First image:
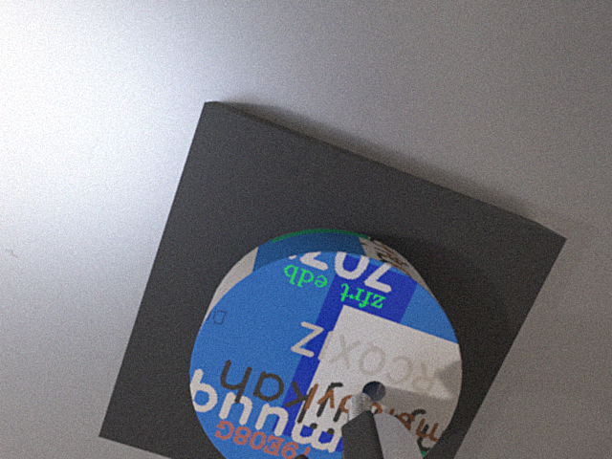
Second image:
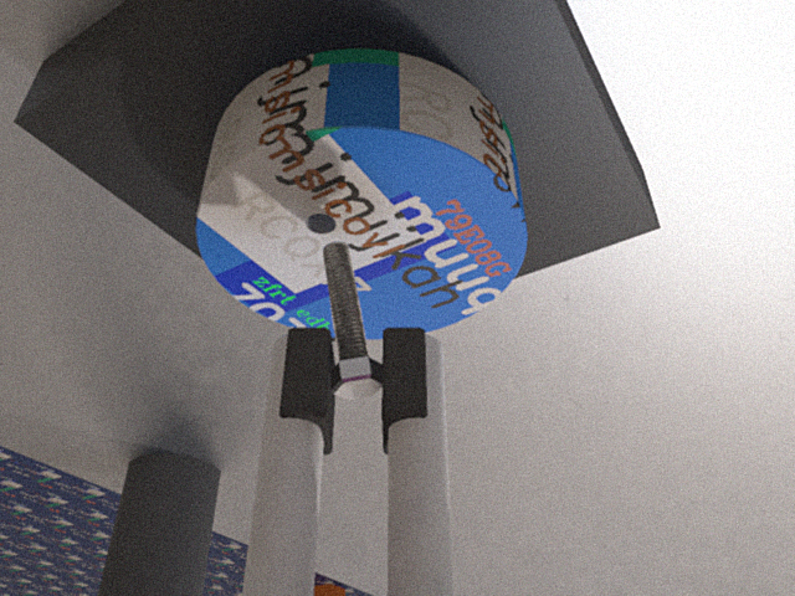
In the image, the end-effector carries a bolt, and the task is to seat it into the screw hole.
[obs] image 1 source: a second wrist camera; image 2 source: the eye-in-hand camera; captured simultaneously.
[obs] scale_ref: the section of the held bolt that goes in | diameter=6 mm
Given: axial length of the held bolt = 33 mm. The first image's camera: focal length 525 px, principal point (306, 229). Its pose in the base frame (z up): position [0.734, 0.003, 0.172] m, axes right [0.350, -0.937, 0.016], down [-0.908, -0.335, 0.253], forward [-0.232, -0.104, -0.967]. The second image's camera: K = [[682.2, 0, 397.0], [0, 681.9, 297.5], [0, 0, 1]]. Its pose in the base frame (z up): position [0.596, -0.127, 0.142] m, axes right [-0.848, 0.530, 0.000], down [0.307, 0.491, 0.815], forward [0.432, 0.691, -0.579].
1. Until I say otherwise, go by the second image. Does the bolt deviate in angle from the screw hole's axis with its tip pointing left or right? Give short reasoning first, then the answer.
Tip at (336, 249)
30 mm back along its center line: (356, 376)
If it were straight, that would be at (327, 374)
The difference has a component of 29.6 px right
At about 5.35 px/mm, that's 29.6 / 5.35 = 5.5 mm
Its rear end leans asin(5.5 / 30) = 11° that way, so its tip points left
Final answer: Left
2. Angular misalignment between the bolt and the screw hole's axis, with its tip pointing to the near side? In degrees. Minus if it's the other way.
+3
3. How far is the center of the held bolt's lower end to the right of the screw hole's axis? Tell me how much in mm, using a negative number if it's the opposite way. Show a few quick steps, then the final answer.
Tip at (336, 249), screw hole at (320, 224)
Gap along the axis ≈ 4.8 mm
Pushed straight in, it lands at (337, 231)
Its miss has a component of 16.8 px right
Scale that way ≈ 4.7 px/mm
Offset = 16.8 / 4.7 = 3.6 mm
Final answer: +3.6
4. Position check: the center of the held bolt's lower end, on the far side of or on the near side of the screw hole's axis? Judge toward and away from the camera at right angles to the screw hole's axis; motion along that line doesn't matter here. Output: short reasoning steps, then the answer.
The second image: tip at (336, 249), screw hole at (320, 224)
The first image: tip at (360, 401), screw hole at (374, 391)
Let g be the gap along the axis, d the offset away from the second image's camera, and s the offset to the right in the second image
s ≈ 3.6 mm
In the second image it looks 5.0 mm out along the axis: 0.75 g + 0.66 d - 0.01 s = 5.0
In the first image it looks 1.7 mm out along the axis: 0.54 g - 0.81 d + 0.22 s = 1.7
Solving: g = 4.9 mm, d = 2.1 mm
Final answer: Far side
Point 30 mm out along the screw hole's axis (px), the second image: (310, 344)
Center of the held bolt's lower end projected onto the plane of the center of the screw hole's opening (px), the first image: (358, 391)
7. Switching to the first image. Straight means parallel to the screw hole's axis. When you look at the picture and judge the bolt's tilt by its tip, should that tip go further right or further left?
The tip should go further left.
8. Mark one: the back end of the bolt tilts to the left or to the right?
left
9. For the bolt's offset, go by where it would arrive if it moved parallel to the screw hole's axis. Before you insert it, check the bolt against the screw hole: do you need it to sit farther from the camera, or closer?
Farther
